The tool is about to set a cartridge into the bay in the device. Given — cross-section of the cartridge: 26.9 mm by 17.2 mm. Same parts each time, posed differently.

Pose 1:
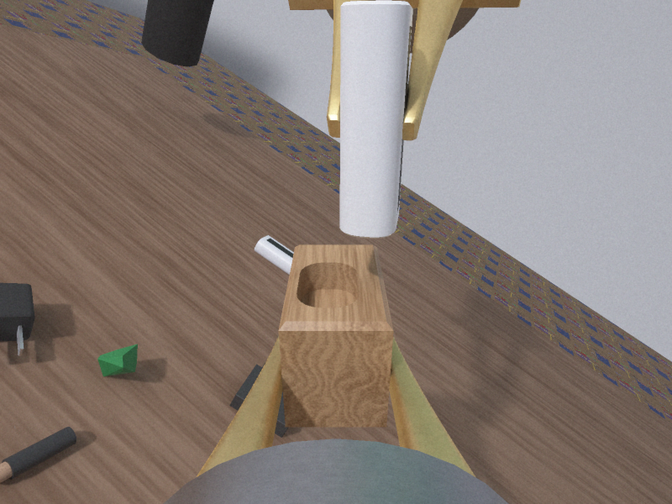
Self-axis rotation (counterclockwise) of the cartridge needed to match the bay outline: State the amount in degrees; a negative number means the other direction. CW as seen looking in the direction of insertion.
11

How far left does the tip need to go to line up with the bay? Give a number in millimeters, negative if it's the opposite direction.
14

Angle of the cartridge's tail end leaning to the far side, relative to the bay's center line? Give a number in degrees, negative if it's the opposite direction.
0

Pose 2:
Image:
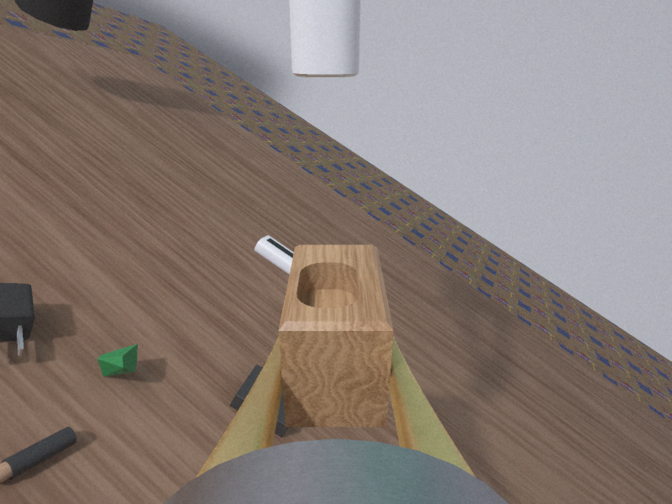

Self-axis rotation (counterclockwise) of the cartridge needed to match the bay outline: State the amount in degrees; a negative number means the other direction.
0

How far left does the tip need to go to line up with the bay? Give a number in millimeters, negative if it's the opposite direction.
0

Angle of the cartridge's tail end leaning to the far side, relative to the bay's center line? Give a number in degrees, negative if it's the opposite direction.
0

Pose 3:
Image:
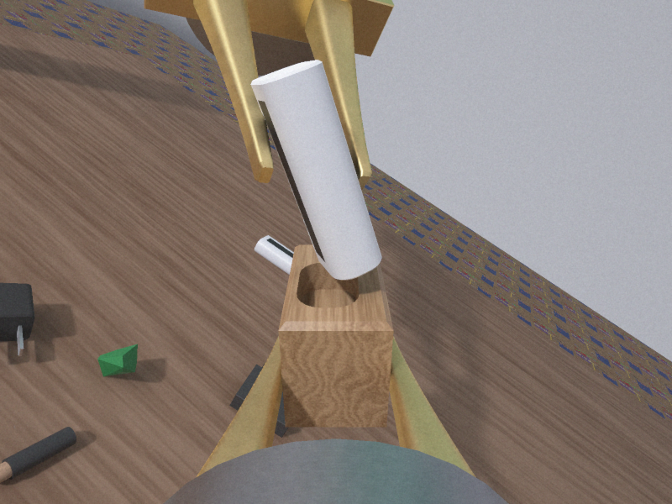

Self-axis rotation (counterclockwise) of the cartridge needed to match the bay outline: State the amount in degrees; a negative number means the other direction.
-21

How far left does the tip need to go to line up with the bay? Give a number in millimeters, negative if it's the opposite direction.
7

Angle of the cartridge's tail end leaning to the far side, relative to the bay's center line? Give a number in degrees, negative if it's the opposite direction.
-2

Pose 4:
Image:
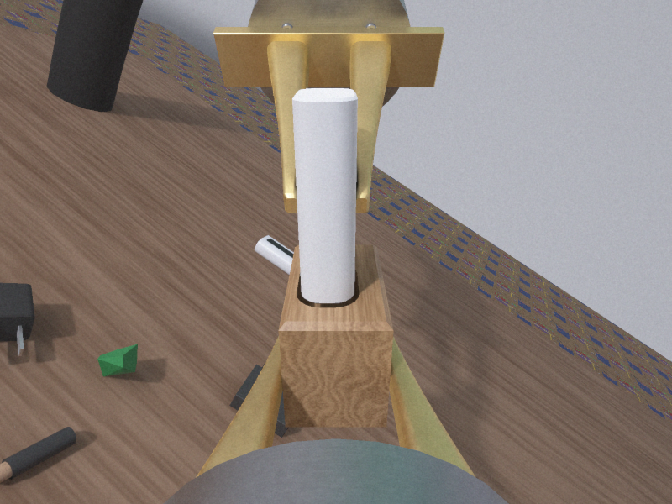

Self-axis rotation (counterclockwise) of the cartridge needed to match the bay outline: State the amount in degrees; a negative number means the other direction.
0

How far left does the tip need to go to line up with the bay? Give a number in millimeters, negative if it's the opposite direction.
0

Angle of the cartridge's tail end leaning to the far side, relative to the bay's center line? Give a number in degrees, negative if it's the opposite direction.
0

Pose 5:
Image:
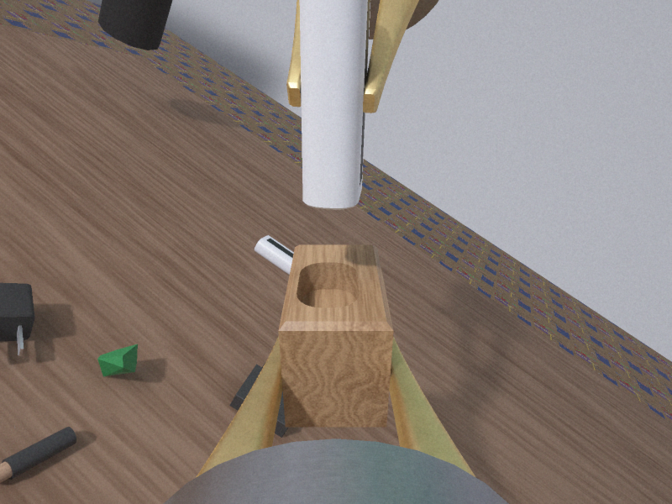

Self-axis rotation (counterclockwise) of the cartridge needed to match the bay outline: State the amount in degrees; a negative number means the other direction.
8

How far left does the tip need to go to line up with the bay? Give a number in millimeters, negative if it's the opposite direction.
2

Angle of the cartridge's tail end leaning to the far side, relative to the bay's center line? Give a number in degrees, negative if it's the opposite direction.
0

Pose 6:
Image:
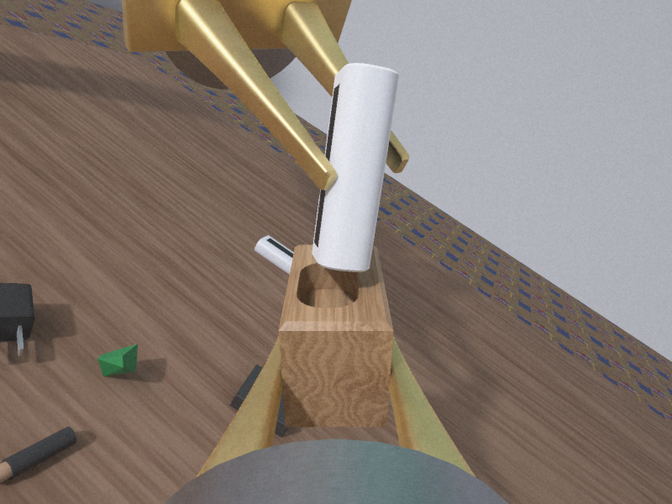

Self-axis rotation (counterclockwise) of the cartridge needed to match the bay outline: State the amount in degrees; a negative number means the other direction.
-9

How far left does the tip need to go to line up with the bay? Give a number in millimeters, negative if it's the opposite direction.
4

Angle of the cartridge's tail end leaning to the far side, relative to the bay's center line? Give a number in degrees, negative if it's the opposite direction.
16

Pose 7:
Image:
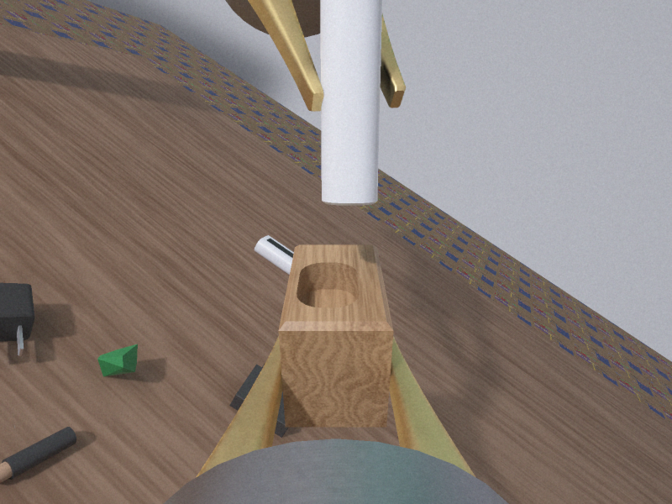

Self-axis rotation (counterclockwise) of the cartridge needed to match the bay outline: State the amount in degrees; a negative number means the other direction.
3

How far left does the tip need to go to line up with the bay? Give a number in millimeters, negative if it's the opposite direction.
7

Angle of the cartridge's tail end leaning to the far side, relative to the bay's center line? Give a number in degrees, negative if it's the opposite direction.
12

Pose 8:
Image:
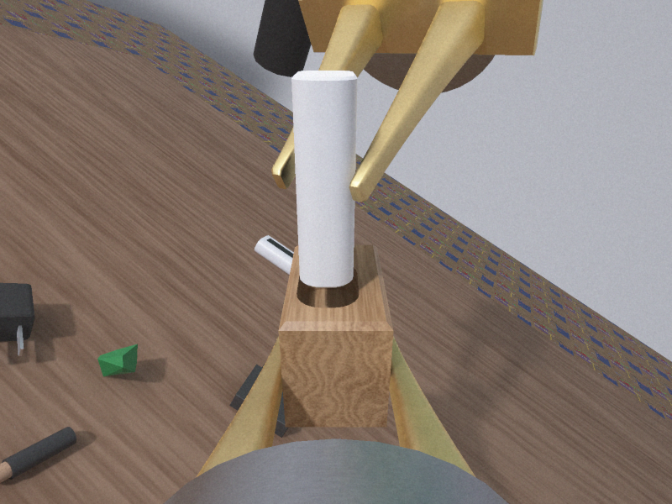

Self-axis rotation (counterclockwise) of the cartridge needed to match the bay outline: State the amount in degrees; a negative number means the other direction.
0

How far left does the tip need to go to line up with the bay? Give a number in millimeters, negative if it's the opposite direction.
0

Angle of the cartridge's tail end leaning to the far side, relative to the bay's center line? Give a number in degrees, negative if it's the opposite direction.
0
